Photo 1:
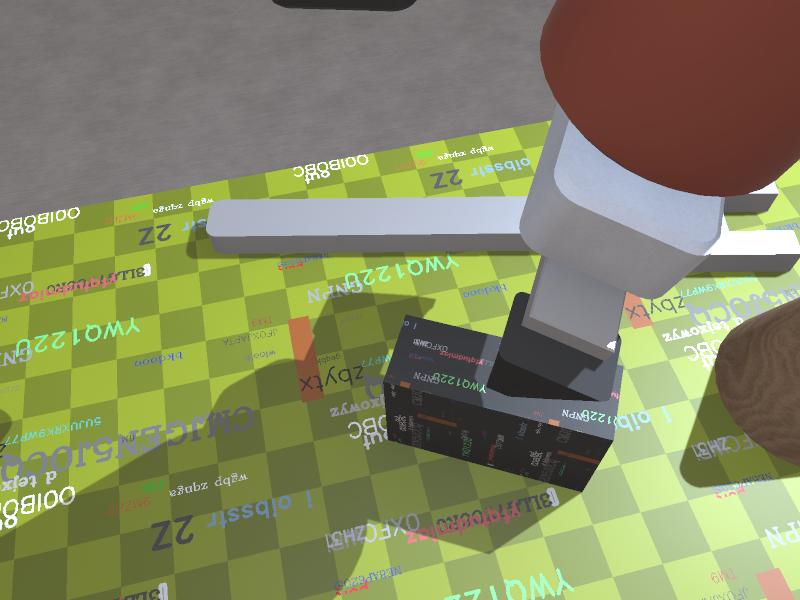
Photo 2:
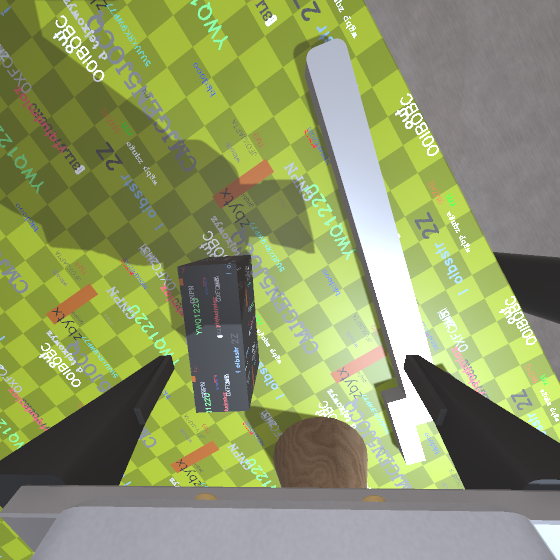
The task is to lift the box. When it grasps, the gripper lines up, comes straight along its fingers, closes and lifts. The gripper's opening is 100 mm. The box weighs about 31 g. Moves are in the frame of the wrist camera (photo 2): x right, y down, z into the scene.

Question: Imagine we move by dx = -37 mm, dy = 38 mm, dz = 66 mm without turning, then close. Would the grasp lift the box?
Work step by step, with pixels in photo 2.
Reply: Open fingertips: (160, 385) and (303, 385)
Their height above the table: 15 mm
Way in: clear.
Between the pads: nothing. They close 5 mm to the side of it.
Answer: No.
